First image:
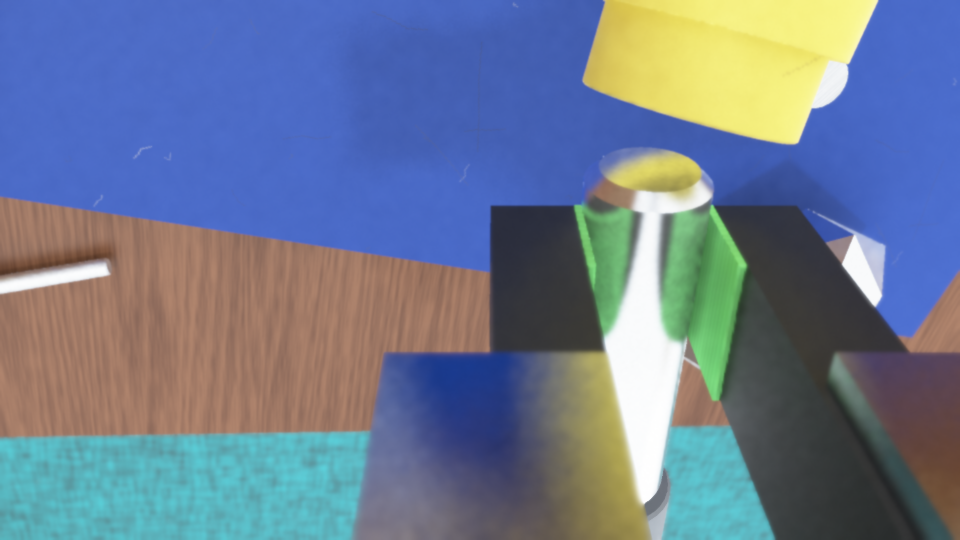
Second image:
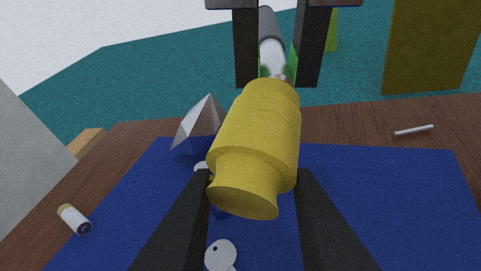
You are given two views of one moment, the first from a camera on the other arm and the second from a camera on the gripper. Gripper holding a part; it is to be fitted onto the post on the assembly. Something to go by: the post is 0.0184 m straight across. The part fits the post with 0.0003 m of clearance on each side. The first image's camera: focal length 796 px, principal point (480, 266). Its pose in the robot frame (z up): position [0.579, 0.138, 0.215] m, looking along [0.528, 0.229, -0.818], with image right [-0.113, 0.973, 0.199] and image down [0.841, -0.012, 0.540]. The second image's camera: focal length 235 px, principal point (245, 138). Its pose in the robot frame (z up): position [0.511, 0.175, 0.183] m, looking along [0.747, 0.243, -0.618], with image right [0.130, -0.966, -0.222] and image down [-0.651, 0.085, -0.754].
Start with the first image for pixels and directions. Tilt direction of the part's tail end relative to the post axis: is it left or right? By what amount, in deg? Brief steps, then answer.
Leading end at (687, 111)
10 mm back along its center line: (712, 37)
If it were straight, that would be at (698, 38)
The difference has a component of 14.3 px right
At about 7.88 px/mm, that's 14.3 / 7.88 = 1.8 mm
Its tail end leans asin(1.8 / 10) = 10° that way, so its leading end points left
Answer: Right, 10°
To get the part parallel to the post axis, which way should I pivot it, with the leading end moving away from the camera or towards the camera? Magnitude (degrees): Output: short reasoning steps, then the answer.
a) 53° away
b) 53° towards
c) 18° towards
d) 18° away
If it were straight, the part would be seen about 68° from end-on
It's seen about 86° from end-on
Its tail end leans 86 - 68 = 18° away from the camera, so its leading end points towards the camera
Answer: d
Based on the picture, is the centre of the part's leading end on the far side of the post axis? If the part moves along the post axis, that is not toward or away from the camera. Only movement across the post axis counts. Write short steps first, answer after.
The first image: leading end at (687, 111), post at (649, 168)
The second image: leading end at (270, 100), post at (277, 91)
Let g be the gap along the axis, d the offset away from the first image's camera, and s the offset to the right in the first image
s ≈ 4.0 mm
In the first image it looks 8.2 mm out along the axis: 0.9 g + 0.43 d - 0.01 s = 8.2
In the second image it looks 3.6 mm out along the axis: 0.49 g + 0.78 d - 0.39 s = 3.6
Solving: g = 8.6 mm, d = 1.2 mm
Answer: Yes
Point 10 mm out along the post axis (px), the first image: (658, 101)
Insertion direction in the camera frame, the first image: [0.00, 0.84, 0.55]
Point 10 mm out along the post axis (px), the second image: (278, 101)
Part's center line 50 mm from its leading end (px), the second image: (244, 189)
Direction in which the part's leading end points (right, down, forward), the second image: [0.26, -0.78, 0.56]
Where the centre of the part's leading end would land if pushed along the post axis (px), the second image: (269, 92)
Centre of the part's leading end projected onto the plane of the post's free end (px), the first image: (678, 167)
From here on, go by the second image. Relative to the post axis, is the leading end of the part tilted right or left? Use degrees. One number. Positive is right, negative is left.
17
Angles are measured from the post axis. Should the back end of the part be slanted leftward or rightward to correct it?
It should be slanted rightward.
